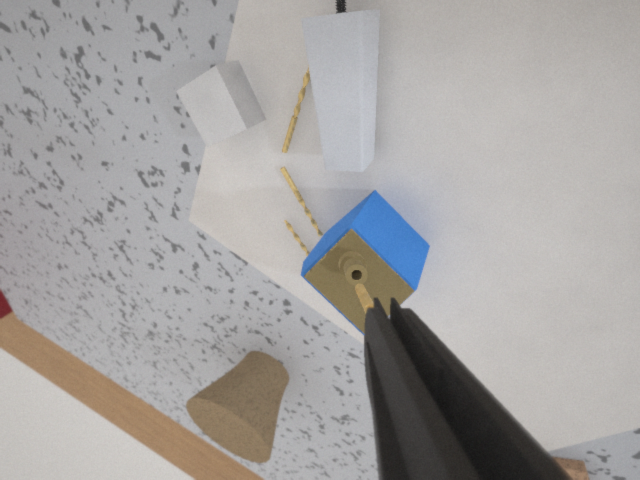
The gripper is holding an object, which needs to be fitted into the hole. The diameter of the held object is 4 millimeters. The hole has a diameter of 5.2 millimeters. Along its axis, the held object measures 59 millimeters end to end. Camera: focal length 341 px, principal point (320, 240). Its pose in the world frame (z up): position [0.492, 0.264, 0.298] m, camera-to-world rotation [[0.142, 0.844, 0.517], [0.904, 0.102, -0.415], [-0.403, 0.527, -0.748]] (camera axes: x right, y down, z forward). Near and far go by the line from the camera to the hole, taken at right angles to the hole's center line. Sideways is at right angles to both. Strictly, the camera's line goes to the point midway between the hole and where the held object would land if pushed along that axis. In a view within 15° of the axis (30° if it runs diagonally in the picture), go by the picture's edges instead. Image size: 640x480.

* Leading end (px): (359, 287)
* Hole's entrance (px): (356, 275)
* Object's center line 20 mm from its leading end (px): (367, 303)
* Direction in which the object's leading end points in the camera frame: [-0.03, -0.14, 0.99]
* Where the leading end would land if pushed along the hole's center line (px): (353, 274)
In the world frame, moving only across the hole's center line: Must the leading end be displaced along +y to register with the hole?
Yes
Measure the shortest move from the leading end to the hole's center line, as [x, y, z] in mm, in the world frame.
[0.5, 1.3, -0.5]
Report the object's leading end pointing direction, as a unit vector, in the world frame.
[0.39, -0.45, -0.81]
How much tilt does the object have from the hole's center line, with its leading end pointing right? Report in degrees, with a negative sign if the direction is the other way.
-0.9
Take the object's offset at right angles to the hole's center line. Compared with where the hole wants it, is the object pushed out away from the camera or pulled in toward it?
Pulled in
